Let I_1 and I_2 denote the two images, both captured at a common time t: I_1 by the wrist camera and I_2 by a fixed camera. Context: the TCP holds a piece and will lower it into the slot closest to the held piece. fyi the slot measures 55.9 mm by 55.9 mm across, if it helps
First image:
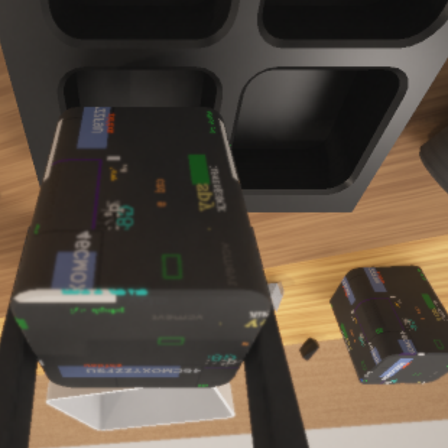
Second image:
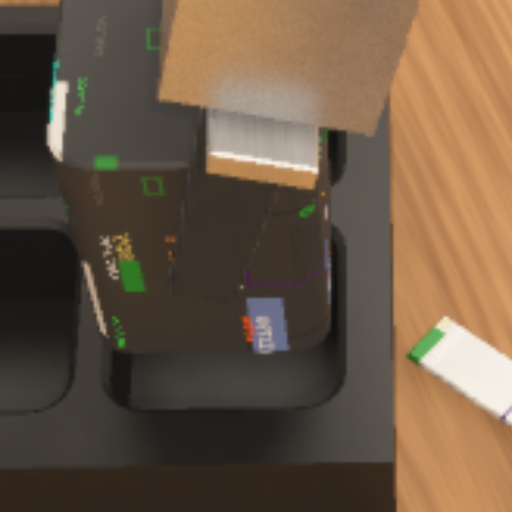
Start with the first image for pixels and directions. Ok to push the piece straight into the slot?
Yes. It's lined up and straight, so push it straight in.
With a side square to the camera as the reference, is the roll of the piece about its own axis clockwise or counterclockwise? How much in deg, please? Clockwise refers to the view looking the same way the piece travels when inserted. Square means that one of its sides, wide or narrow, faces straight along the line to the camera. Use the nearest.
0 degrees
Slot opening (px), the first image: [140, 140]
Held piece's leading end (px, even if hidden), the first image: [140, 173]
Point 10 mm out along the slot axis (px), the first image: [140, 156]
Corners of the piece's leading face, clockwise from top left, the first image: [56, 107], [225, 107], [203, 221], [78, 221]
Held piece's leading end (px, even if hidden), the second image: [217, 260]
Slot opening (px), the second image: [225, 310]
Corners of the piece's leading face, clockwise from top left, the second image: [112, 175], [327, 174], [327, 349], [100, 352]
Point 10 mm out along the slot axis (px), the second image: [221, 286]
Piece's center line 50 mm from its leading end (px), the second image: [194, 121]
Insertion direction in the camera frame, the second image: [-0.05, 0.46, 0.89]
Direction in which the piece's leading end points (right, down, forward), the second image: [-0.05, 0.46, 0.89]
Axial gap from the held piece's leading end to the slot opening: 20 mm
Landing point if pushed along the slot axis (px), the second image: [225, 309]
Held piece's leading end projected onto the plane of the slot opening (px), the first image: [140, 140]
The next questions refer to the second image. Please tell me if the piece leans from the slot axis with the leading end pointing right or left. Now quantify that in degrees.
0 degrees
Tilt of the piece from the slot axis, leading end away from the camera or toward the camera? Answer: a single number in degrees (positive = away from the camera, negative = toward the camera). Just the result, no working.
0
